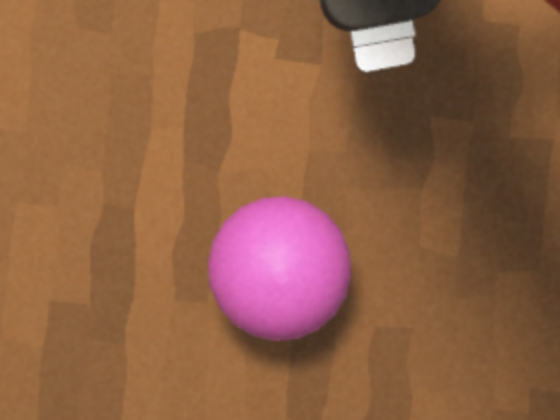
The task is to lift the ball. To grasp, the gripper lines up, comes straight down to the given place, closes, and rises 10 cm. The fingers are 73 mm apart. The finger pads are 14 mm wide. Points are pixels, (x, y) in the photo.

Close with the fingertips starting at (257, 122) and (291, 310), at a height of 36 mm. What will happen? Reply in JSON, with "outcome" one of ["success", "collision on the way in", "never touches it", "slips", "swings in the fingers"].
{"outcome": "collision on the way in"}
